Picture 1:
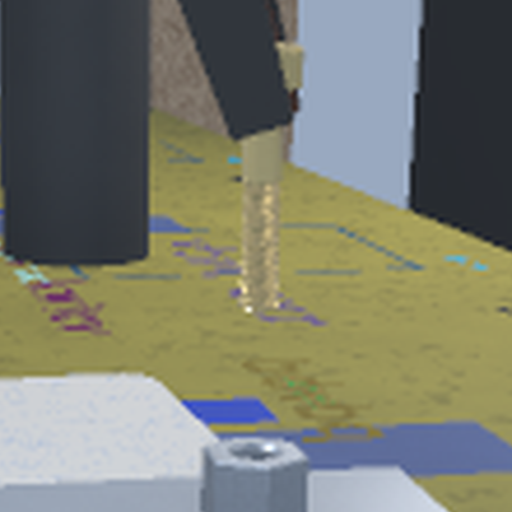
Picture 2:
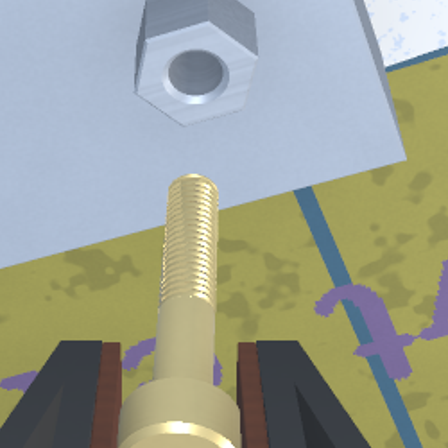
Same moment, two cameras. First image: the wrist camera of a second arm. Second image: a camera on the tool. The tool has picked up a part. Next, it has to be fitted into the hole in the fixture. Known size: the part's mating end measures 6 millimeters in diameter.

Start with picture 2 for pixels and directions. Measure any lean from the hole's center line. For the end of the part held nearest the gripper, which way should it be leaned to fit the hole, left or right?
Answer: right
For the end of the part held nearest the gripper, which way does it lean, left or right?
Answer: left
